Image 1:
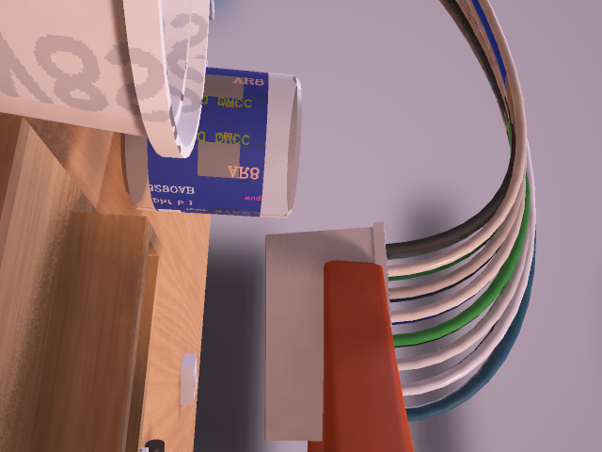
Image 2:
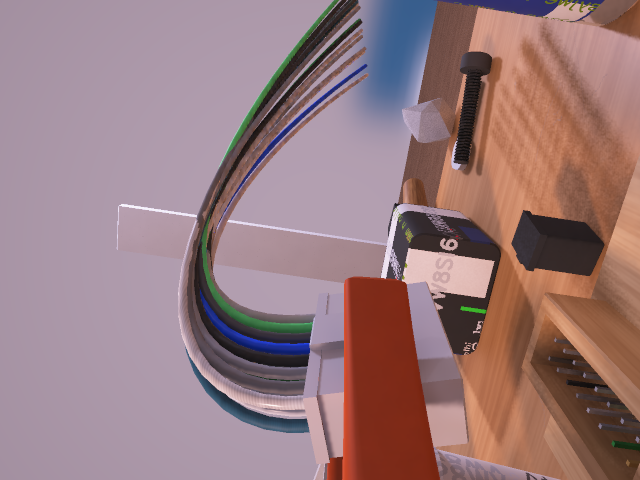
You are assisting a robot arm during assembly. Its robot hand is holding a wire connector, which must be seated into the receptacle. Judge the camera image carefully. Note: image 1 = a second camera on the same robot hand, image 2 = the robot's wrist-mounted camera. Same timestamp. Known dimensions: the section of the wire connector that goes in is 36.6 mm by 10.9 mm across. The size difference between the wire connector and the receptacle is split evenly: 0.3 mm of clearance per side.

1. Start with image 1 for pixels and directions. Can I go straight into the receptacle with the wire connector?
Not yet. Tilt the wire connector's back end 3° toward the bottom of the picture and 18° further from the camera, pivoting on its leading end. Shift the wire connector 3.3 mm toward the bottom of the picture and 2.9 mm nearer to the camera. Then guide it straight in.
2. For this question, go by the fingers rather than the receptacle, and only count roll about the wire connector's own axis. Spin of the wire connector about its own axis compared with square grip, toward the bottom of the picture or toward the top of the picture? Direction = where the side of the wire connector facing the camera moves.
down
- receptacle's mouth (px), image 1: [143, 348]
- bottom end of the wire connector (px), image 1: [271, 334]
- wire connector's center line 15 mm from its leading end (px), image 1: [350, 331]
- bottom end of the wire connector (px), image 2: [444, 348]
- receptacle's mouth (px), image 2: [577, 391]
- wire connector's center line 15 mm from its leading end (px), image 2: [360, 358]
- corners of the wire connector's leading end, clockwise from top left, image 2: [427, 281], [462, 378], [469, 443], [432, 328]
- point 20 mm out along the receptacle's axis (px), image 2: [463, 374]
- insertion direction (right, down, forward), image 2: [0.99, 0.15, 0.03]
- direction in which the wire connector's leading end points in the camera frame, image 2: [0.98, -0.15, -0.10]
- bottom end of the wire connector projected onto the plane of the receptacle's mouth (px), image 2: [573, 366]
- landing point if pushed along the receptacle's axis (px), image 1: [147, 330]
